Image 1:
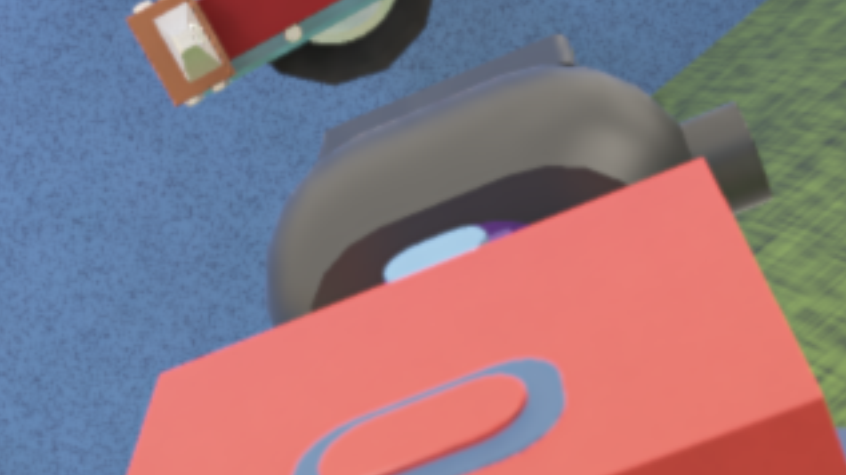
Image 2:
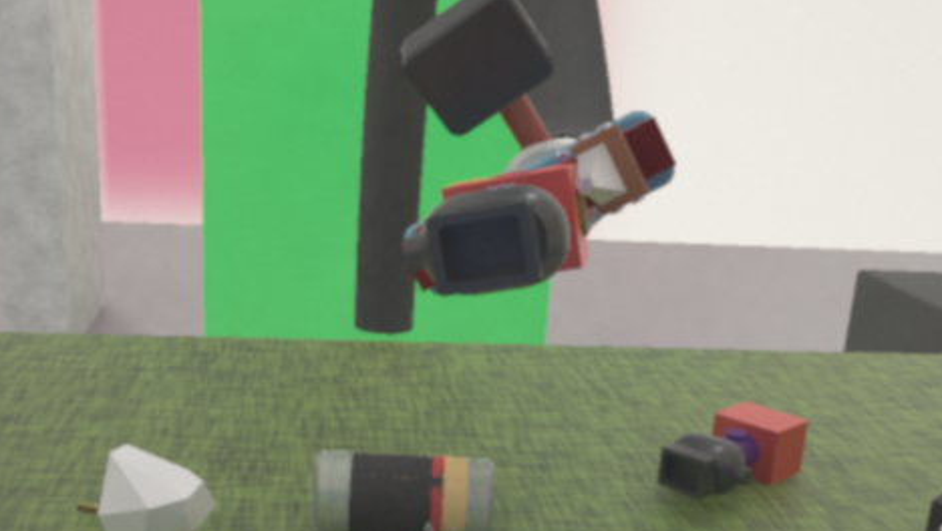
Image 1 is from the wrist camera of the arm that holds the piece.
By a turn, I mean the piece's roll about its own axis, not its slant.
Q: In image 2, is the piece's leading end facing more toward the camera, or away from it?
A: toward
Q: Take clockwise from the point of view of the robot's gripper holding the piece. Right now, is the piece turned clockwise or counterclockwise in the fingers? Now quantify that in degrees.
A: counterclockwise, 18 degrees
